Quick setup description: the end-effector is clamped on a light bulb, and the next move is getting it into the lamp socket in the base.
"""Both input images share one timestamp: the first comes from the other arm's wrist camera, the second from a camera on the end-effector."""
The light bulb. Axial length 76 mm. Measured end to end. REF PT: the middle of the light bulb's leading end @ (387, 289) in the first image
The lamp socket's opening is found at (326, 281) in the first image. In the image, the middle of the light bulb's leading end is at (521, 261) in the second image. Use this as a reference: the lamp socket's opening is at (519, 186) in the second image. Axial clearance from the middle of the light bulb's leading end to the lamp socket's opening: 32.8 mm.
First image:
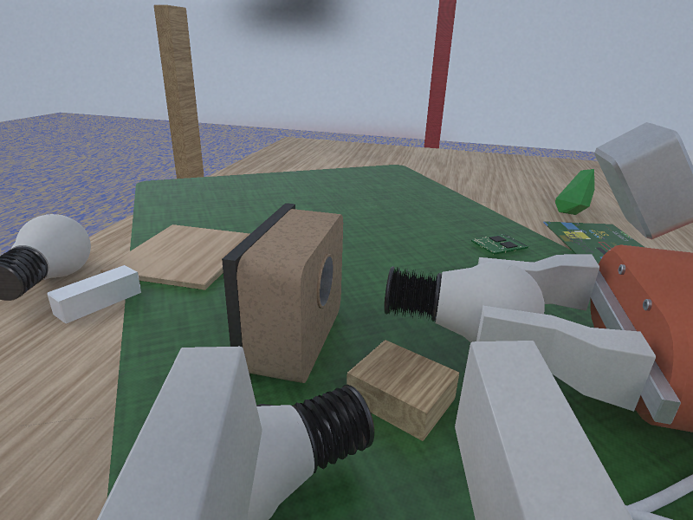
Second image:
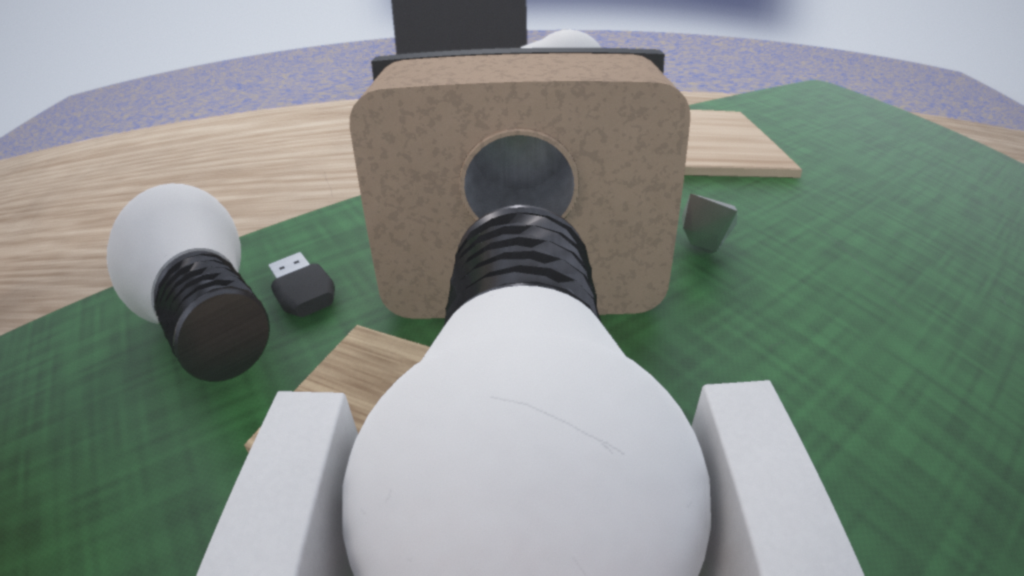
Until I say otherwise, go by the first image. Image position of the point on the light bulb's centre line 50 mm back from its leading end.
(487, 304)
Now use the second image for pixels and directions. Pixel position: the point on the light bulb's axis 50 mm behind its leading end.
(525, 482)
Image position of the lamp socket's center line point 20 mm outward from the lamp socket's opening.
(520, 227)
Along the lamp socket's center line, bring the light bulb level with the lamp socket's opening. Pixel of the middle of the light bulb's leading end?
(519, 187)
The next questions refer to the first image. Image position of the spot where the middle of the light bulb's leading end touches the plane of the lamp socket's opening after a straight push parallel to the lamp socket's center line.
(326, 281)
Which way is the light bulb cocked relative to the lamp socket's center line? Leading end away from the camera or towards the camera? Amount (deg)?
0°
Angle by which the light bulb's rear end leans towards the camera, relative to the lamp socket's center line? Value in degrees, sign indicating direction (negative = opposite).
0
